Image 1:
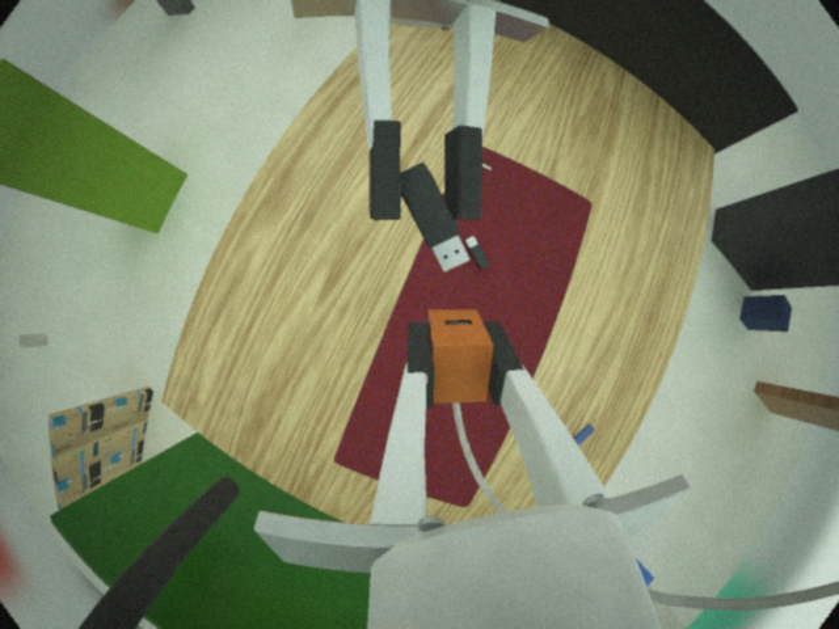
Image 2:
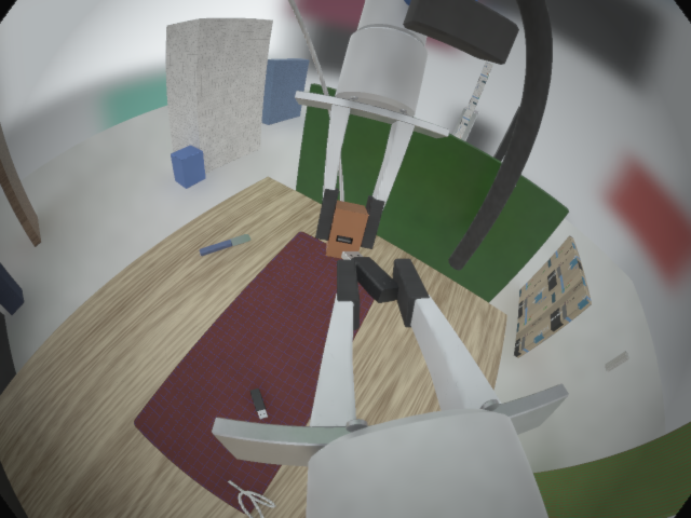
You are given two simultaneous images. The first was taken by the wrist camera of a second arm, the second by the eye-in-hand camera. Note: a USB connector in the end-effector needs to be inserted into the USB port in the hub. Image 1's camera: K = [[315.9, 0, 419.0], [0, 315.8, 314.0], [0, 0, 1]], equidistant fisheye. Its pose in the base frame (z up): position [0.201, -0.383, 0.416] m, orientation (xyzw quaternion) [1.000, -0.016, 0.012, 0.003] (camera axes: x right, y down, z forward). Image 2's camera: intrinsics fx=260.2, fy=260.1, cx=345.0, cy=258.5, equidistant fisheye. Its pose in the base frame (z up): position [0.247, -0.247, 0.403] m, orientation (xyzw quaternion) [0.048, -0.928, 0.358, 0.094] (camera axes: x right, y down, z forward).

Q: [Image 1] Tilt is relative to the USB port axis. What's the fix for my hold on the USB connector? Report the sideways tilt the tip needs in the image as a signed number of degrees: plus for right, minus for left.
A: -27°

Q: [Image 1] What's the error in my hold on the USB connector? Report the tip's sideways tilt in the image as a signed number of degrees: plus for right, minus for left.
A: 27°

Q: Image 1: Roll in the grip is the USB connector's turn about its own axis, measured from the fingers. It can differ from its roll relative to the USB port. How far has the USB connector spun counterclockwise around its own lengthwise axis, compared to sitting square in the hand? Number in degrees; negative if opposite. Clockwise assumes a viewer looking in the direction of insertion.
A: -17

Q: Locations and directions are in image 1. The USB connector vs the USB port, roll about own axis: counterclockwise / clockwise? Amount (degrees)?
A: clockwise, 2°
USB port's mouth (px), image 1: (458, 322)
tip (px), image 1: (456, 265)
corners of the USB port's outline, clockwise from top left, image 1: (444, 320), (471, 319), (473, 324), (445, 324)
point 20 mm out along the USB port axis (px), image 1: (460, 280)
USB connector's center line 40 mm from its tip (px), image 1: (414, 180)
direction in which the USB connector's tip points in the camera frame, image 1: [0.45, 0.84, 0.31]
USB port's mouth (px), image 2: (344, 239)
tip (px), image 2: (349, 254)
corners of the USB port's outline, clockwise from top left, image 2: (336, 234), (353, 238), (351, 244), (335, 241)
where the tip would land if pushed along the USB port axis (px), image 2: (347, 239)
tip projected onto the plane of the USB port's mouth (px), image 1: (453, 323)

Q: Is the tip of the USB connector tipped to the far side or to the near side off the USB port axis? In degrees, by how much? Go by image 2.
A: near side, 12°
